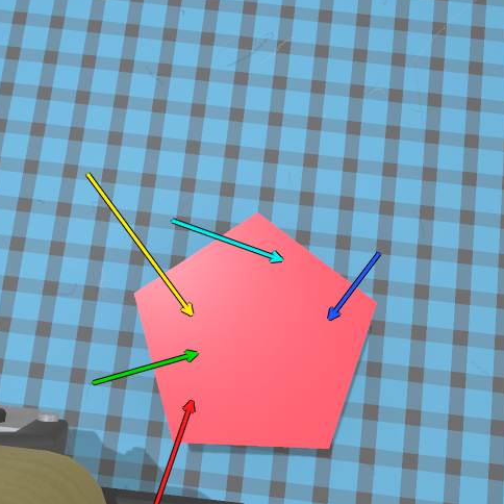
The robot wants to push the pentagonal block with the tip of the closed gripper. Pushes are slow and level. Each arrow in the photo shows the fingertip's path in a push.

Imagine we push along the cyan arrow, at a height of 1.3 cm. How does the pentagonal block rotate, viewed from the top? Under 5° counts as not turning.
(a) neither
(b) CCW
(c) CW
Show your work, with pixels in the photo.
The push goes from [173, 220] to [280, 259].
In the photo, it goes mostly right.
The center of mass is at [251, 338].
The push's line passes above the center of mass.
Pushing right, above the center of mass, turns it clockwise.
Answer: c
